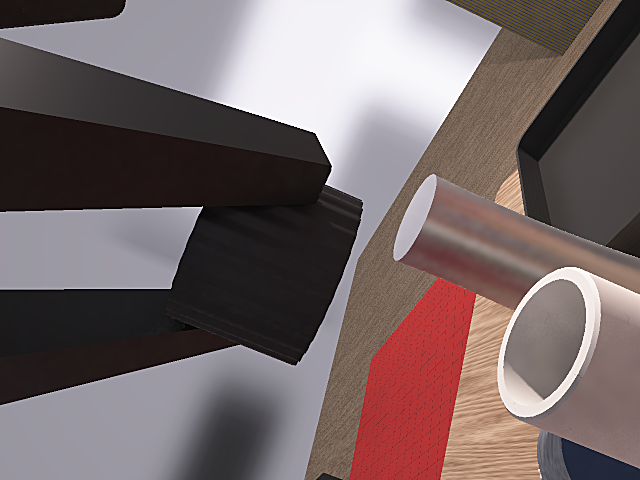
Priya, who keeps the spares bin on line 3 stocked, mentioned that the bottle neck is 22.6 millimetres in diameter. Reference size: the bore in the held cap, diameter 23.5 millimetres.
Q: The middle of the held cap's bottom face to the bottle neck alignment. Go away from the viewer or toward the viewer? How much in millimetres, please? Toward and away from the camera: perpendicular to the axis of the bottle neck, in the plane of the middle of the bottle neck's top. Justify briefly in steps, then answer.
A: Leading end at (326,281), bottle neck at (540,340)
Gap along the axis ≈ 29.5 mm
Pushed straight on, it lands at (492,350)
Its miss has a component of 41.0 px away from the viewer
Scale that way ≈ 3.23 px/mm
Offset = 41.0 / 3.23 = 12.7 mm
Answer: 12.7 mm toward
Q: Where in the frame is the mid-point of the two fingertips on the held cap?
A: (282,251)
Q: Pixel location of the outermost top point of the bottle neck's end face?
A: (568,268)
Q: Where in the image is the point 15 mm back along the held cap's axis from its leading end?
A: (237,244)
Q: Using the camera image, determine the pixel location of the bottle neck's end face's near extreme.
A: (585,356)
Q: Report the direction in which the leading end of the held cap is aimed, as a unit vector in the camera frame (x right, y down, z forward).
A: [0.92, 0.39, 0.10]
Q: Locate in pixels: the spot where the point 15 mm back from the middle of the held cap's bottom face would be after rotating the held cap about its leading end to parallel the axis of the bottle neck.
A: (237,244)
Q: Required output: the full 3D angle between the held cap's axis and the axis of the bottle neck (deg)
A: 0
